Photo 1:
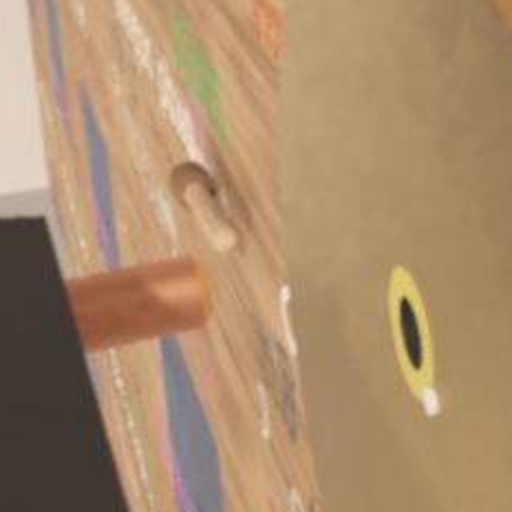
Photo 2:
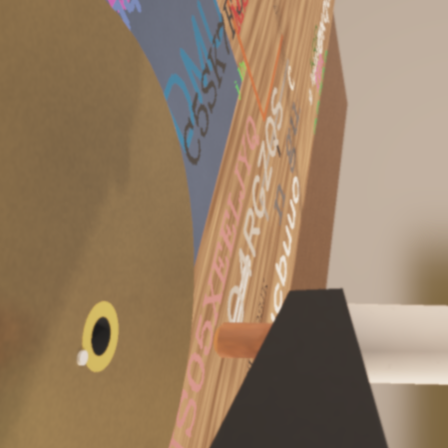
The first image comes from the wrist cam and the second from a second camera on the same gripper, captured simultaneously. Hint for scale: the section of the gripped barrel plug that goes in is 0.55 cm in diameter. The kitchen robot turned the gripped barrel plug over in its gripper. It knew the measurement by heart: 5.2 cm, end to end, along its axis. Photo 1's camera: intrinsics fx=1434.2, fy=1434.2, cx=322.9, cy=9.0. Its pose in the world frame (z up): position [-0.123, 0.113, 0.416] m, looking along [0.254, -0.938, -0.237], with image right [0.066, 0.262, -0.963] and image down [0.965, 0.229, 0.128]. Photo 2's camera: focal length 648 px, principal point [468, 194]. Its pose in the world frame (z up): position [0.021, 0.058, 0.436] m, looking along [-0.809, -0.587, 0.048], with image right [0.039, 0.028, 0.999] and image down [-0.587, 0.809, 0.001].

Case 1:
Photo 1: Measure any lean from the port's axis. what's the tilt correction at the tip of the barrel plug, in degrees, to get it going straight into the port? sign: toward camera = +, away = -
+2°
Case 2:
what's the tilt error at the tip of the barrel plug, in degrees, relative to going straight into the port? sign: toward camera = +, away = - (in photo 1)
-2°
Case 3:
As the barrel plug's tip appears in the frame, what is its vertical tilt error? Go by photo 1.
Tip tilted up
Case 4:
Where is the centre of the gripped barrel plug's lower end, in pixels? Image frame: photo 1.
[206, 288]
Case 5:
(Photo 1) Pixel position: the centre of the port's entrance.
[410, 333]
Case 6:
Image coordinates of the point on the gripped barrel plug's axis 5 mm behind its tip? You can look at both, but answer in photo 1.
[140, 302]
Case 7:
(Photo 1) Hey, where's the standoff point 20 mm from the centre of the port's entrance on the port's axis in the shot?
[152, 382]
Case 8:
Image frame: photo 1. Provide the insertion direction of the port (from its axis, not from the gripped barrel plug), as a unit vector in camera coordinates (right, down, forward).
[0.96, -0.13, 0.24]
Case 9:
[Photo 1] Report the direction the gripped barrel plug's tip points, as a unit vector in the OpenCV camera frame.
[0.95, -0.15, 0.27]
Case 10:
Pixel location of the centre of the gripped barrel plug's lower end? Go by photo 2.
[218, 339]
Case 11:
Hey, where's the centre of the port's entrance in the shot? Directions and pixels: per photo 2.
[100, 336]
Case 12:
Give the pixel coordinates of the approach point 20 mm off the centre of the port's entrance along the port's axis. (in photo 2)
[238, 334]
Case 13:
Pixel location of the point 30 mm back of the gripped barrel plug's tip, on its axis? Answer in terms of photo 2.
[408, 343]
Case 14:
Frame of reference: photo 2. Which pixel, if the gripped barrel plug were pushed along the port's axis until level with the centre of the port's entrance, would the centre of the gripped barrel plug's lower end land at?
[120, 340]
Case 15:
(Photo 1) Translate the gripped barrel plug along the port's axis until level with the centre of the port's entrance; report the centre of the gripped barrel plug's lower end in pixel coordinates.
[399, 254]
